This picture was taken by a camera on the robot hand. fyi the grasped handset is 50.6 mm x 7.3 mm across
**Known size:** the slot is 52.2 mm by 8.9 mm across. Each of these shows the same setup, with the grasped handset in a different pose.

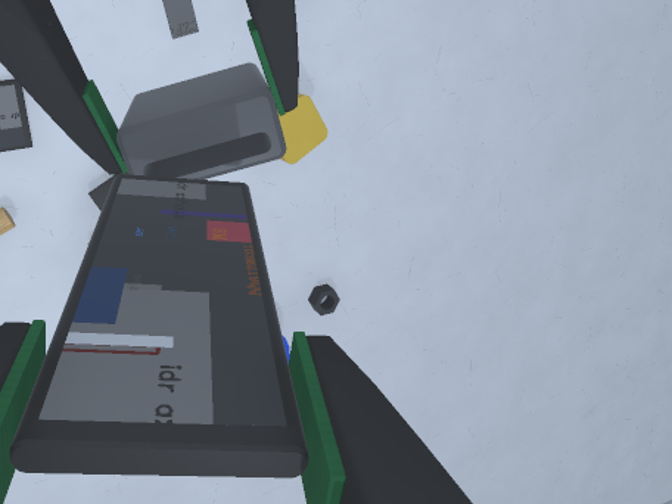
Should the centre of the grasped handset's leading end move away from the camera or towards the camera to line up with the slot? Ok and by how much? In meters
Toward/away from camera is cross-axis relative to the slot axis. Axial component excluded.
0.0064 m towards
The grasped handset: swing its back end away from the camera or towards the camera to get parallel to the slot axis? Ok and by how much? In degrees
0°
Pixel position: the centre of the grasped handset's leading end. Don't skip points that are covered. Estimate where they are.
(182, 186)

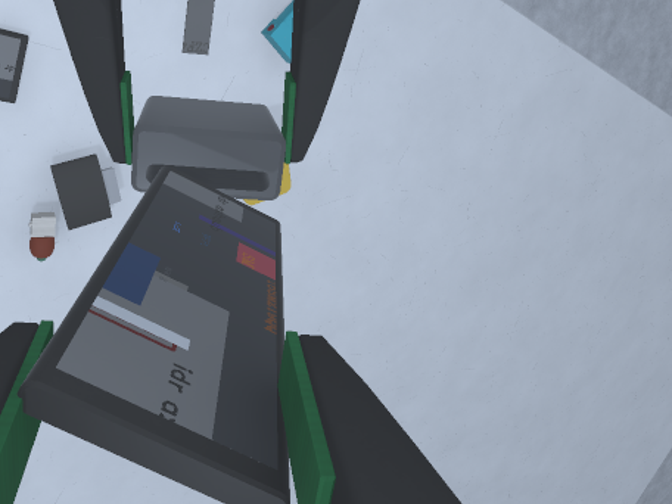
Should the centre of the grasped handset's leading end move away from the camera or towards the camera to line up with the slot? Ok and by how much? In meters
0.0004 m towards
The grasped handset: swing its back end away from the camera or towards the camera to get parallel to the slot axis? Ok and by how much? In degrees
2° away
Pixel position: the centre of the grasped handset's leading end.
(220, 200)

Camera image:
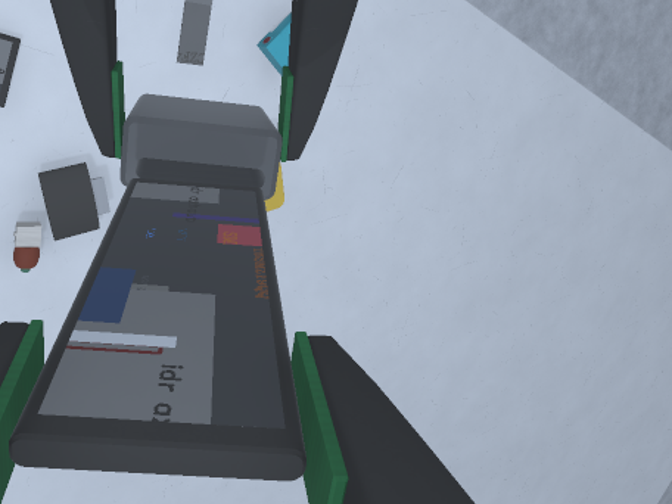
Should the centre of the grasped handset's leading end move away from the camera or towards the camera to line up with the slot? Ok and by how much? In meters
0.0018 m towards
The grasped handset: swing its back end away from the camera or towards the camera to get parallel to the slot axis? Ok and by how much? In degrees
3° towards
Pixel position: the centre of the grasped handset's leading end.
(196, 191)

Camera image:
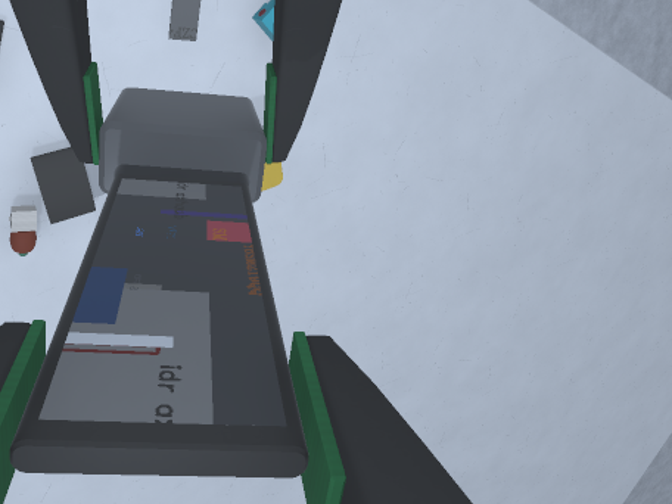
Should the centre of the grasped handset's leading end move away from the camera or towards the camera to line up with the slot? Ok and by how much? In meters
0.0000 m
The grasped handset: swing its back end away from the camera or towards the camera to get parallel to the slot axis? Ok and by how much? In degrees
0°
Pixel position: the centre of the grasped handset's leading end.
(182, 186)

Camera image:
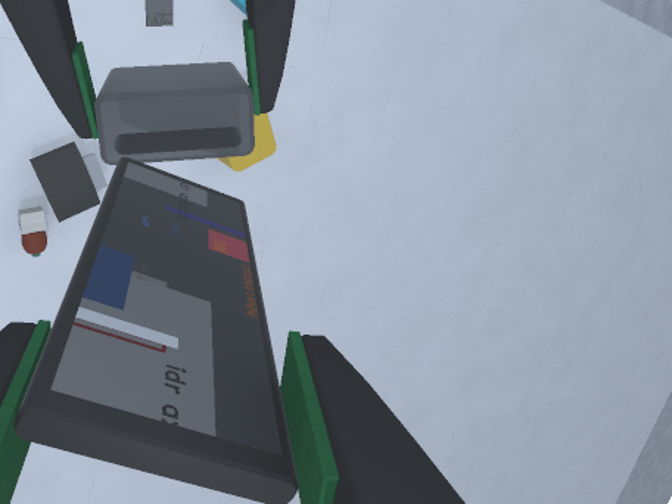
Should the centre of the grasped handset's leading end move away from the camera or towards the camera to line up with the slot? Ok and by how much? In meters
0.0104 m towards
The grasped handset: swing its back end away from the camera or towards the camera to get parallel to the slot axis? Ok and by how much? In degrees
0°
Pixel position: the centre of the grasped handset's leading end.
(181, 186)

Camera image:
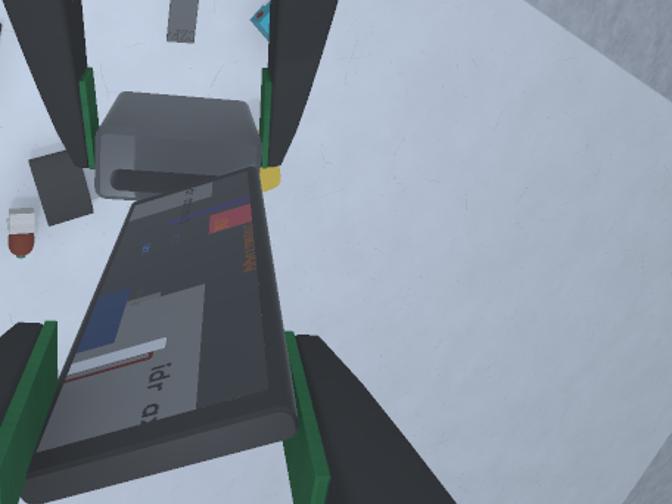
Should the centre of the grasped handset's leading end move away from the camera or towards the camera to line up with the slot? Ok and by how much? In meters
0.0000 m
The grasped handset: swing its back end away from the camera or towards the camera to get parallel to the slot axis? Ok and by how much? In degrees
1° away
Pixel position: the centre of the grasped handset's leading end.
(194, 192)

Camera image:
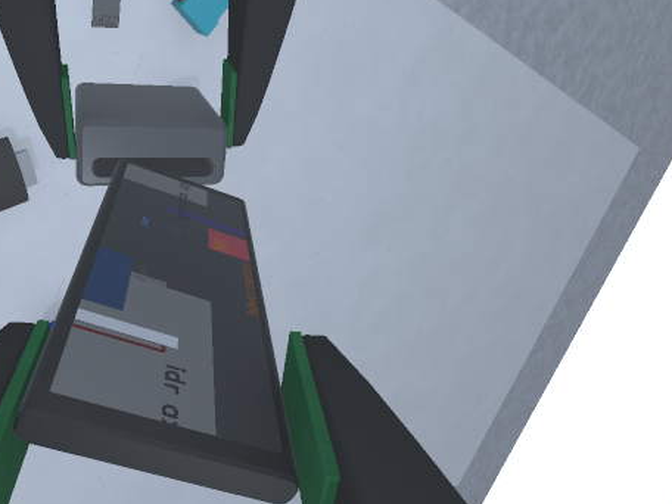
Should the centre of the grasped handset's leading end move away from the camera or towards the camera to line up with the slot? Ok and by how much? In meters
0.0031 m away
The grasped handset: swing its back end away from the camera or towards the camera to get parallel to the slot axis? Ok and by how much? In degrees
6° away
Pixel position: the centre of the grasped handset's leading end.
(181, 186)

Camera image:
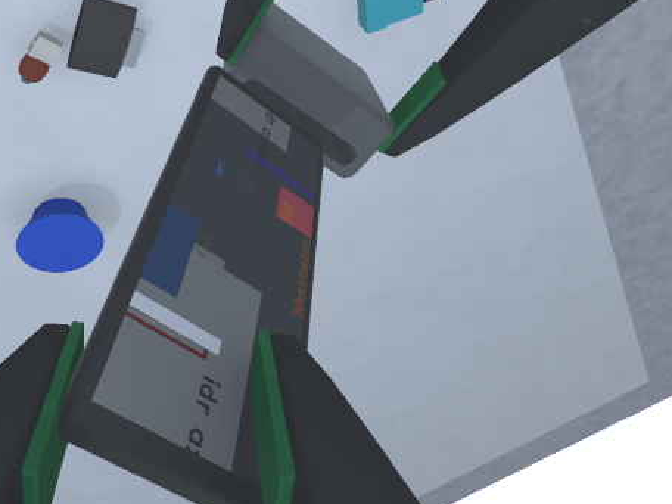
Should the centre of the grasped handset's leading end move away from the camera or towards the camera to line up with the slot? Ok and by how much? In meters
0.0109 m away
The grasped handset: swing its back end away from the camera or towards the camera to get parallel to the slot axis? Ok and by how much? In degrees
10° towards
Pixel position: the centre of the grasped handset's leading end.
(266, 111)
